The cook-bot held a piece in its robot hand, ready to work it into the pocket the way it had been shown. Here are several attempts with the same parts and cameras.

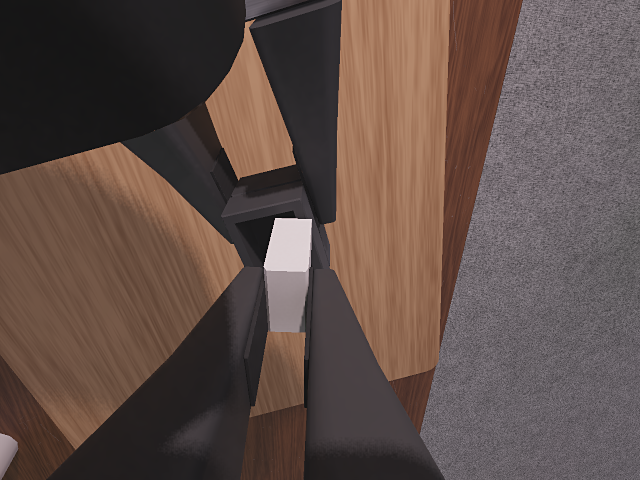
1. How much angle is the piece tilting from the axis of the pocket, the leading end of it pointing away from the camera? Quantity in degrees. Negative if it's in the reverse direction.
0
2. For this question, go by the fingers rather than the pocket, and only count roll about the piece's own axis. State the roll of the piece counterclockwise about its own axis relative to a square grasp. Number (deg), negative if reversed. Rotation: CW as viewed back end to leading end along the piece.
0
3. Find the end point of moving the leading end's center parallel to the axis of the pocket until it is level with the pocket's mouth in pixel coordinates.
(294, 247)

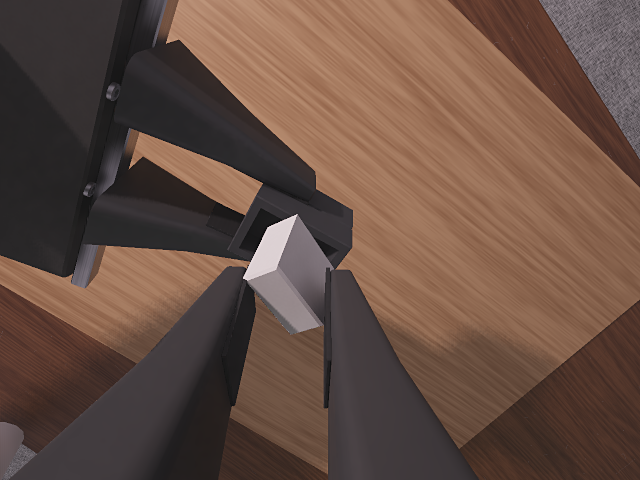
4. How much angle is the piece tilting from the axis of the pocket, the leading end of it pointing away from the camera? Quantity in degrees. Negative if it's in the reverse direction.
-5
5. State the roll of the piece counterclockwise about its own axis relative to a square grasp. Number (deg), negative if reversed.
32
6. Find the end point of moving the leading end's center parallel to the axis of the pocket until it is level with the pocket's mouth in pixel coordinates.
(306, 231)

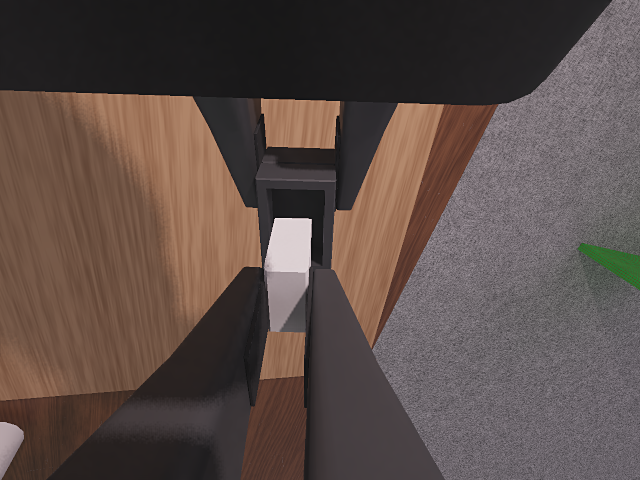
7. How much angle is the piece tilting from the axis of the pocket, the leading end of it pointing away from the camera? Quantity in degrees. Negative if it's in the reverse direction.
0
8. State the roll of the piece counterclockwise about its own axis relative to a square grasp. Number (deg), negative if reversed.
0
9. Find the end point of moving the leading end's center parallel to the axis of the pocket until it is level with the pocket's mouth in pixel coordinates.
(296, 229)

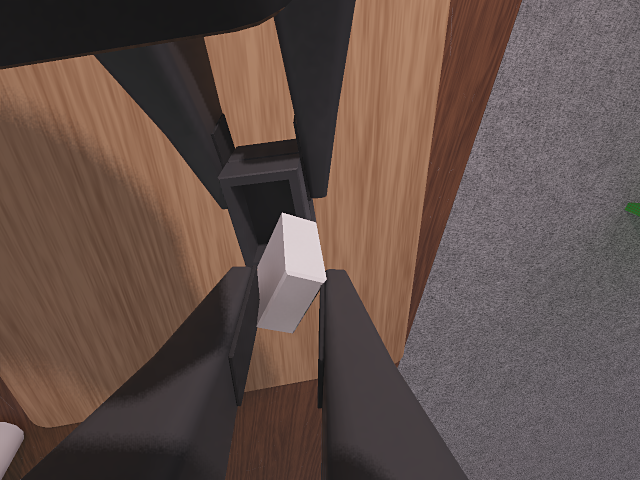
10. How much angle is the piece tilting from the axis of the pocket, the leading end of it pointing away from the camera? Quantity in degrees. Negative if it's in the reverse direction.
-4
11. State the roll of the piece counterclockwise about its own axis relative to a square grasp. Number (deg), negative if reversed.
-23
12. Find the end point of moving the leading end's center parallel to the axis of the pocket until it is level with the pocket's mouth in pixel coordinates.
(288, 225)
